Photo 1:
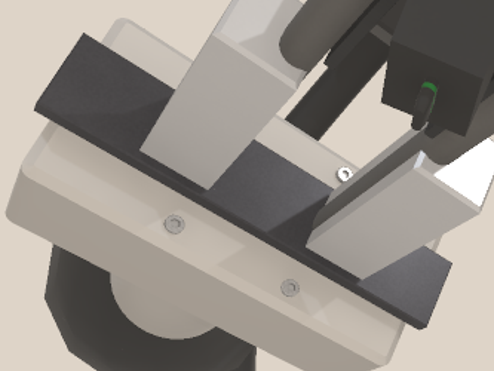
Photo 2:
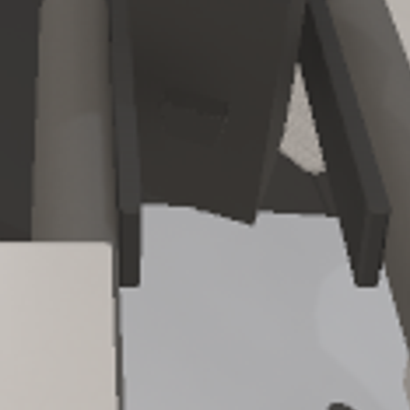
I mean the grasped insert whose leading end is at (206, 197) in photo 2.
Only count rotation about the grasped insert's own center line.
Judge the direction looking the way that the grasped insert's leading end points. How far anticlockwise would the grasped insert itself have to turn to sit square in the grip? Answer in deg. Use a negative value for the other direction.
21.5

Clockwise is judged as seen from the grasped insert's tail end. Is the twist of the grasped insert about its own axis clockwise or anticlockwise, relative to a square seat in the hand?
Clockwise
